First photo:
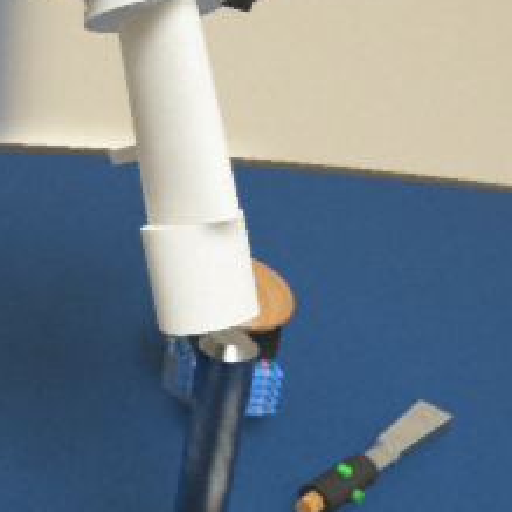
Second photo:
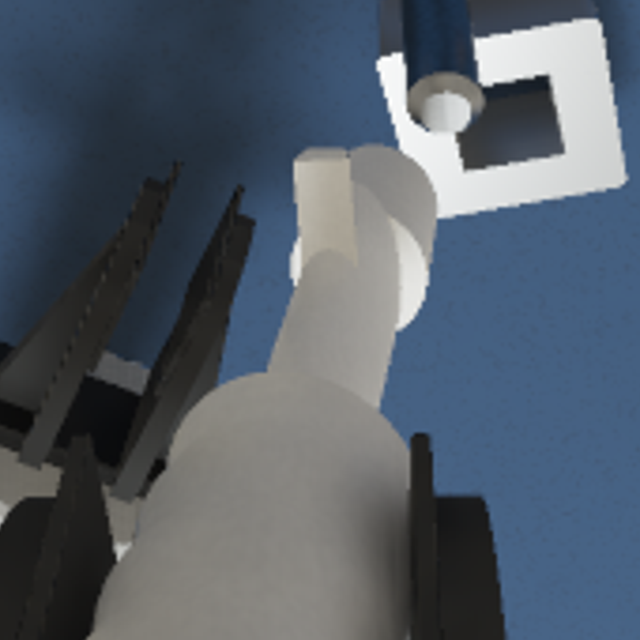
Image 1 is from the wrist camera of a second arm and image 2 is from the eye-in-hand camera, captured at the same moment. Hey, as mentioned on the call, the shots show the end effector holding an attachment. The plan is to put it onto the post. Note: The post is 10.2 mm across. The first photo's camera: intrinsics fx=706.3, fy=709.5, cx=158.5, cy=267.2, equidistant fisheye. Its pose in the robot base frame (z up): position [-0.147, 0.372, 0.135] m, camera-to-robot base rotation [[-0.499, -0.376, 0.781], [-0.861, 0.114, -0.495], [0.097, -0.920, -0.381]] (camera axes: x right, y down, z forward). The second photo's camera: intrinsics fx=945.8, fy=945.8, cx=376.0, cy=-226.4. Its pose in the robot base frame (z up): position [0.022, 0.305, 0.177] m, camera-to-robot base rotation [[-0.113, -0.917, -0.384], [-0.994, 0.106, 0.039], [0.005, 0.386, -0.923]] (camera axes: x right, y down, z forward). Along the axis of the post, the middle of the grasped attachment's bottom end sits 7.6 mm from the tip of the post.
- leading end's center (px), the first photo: (209, 320)
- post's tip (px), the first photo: (230, 336)
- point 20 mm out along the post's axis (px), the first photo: (247, 222)
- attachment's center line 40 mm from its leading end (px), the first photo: (161, 49)
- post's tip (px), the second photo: (445, 113)
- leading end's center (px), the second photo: (378, 202)
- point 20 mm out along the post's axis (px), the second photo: (458, 244)
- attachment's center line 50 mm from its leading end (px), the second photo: (278, 553)
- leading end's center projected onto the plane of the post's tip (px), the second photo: (378, 156)
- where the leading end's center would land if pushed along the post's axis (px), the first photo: (202, 365)
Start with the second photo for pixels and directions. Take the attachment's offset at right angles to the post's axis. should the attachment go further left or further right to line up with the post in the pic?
further right
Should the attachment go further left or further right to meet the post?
right
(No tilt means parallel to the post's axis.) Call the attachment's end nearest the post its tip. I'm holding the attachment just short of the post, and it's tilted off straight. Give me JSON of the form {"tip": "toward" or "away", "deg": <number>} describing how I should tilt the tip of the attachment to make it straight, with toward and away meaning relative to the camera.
{"tip": "toward", "deg": 20}
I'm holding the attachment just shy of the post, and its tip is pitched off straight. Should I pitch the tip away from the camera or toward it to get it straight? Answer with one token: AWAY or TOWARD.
TOWARD
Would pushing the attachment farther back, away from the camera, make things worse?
Yes
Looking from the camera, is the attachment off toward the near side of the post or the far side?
Far side
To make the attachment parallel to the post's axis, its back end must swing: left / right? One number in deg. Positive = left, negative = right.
-8
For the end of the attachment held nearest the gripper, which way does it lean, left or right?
left
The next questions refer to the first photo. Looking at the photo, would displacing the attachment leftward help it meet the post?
No
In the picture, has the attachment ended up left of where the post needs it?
Yes
